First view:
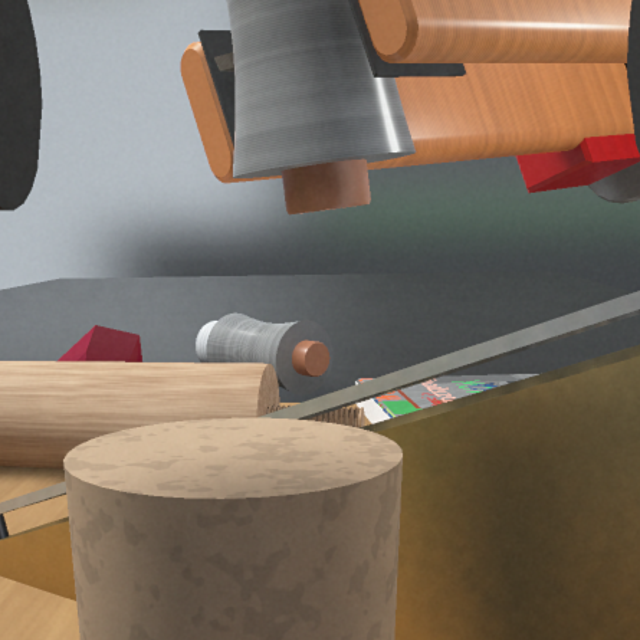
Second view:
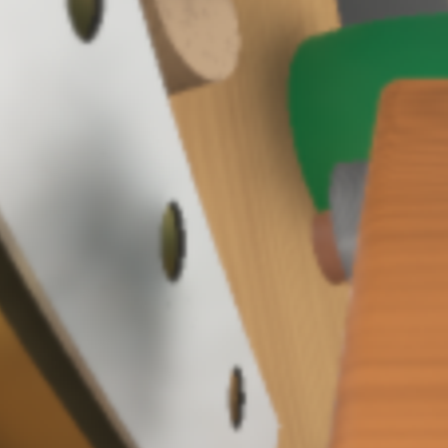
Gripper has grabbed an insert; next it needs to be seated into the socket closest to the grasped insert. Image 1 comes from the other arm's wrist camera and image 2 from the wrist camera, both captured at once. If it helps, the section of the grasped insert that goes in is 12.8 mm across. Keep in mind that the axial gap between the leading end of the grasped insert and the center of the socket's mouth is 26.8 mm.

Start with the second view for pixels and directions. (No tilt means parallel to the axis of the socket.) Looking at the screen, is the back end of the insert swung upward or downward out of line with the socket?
upward
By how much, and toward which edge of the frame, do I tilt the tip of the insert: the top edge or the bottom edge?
13° toward the top edge
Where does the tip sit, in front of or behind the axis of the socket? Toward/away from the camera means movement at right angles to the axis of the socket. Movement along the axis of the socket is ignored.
behind
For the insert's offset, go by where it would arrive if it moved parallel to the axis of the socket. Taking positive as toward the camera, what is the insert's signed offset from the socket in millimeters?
-1 mm
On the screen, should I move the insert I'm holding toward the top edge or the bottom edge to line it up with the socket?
top
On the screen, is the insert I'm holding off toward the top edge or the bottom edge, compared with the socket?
bottom
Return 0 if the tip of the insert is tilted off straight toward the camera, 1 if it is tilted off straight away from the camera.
1
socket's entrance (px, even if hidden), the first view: (392, 376)
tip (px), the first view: (328, 209)
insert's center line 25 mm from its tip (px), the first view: (308, 39)
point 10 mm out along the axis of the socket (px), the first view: (371, 311)
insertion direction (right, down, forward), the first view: [0.29, 0.95, -0.10]
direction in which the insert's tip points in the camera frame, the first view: [0.13, 0.98, 0.12]
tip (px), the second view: (325, 249)
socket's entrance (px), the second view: (173, 242)
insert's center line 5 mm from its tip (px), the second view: (352, 243)
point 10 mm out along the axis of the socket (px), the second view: (228, 241)
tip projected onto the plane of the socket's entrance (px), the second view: (175, 250)
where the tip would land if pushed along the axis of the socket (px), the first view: (383, 379)
